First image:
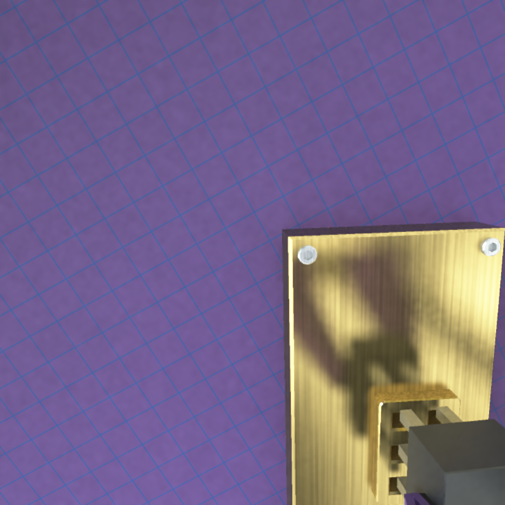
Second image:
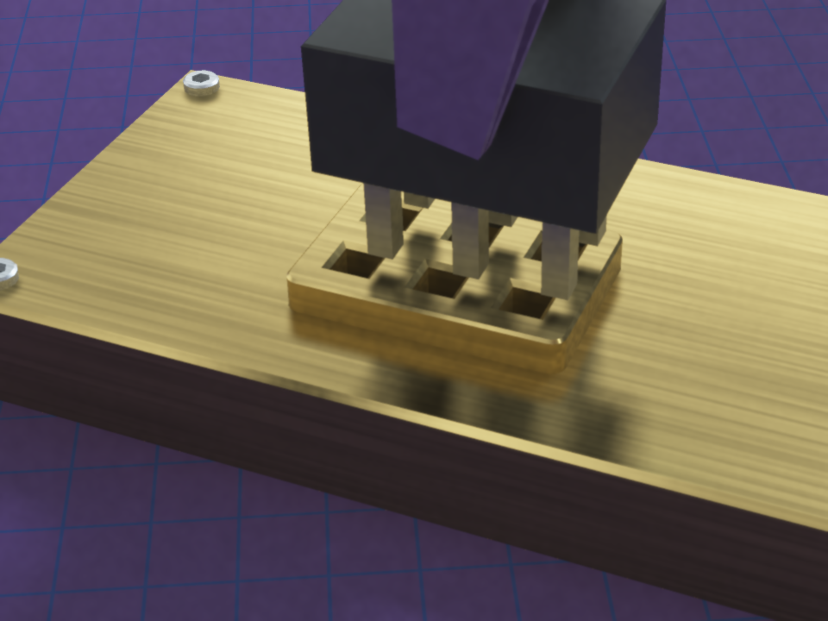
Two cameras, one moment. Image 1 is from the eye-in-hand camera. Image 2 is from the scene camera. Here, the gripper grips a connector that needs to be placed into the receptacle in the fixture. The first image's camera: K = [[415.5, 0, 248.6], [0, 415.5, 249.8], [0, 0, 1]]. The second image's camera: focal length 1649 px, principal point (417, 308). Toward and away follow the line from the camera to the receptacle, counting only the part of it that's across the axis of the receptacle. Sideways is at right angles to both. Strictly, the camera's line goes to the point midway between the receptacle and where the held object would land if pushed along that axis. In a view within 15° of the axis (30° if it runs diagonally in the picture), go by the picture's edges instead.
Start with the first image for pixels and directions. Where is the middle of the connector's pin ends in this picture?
(421, 447)

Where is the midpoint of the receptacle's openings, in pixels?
(418, 452)

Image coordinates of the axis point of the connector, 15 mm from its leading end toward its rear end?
(448, 480)

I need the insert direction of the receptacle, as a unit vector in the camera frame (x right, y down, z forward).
[-0.05, -0.19, 0.98]

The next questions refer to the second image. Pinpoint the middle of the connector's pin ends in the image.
(487, 242)

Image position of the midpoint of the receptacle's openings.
(456, 254)

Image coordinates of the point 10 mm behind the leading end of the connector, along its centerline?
(487, 179)

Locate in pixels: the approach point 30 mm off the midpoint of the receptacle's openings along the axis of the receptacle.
(456, 52)

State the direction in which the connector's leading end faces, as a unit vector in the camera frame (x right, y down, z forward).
[0.03, 0.77, 0.63]

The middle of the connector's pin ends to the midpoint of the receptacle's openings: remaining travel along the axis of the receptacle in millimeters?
2.8 mm

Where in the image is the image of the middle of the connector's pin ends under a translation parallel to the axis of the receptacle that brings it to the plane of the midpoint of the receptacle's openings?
(487, 260)

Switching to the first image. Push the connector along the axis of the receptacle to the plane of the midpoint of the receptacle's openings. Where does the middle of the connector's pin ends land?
(417, 441)

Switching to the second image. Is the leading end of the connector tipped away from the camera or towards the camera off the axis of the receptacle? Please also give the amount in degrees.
2.7 degrees away

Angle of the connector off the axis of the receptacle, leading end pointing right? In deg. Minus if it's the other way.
0.8

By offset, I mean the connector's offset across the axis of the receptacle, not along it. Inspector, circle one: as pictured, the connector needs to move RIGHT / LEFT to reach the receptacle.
Left

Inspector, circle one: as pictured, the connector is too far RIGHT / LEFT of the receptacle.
Right

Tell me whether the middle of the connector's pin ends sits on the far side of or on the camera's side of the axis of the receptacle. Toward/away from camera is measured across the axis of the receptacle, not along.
camera's side

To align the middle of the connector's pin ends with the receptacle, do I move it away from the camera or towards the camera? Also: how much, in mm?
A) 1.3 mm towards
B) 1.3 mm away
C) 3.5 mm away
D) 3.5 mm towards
B

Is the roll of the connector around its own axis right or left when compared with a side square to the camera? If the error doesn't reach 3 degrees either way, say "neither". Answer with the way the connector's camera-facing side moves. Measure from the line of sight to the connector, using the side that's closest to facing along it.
left

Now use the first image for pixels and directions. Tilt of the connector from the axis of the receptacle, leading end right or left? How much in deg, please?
2.4 degrees left

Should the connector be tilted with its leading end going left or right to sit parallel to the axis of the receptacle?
right
